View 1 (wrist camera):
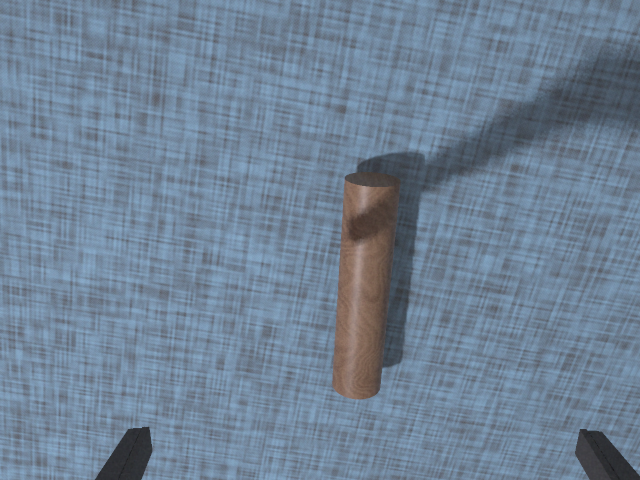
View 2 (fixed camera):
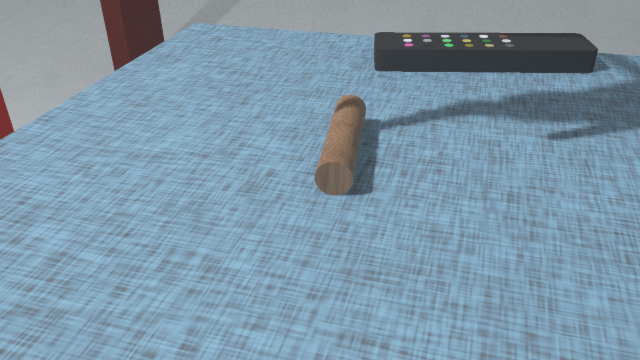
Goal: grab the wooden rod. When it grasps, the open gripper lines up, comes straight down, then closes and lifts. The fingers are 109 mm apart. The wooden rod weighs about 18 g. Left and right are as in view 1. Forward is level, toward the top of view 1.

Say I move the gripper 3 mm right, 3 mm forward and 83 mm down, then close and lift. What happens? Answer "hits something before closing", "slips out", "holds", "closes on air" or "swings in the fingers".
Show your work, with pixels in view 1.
Open fingertips: [217, 283] and [495, 284]
Their height above the table: 10 mm
Way in: clear.
The fingers overlap it by 10 mm from their tips.
Width at the pads: 19 mm
Once gripped, the pads press on it about 5° from head-on.
Weight: about 18 g
Center of mass: [363, 289], 2 mm horizontally from the middle of where it's gripped
The pads can hold that.
Answer: holds

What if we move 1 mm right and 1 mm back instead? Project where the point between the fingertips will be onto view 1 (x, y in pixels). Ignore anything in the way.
[366, 441]

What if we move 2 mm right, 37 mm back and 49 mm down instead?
[358, 426]

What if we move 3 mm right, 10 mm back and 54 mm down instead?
[361, 355]
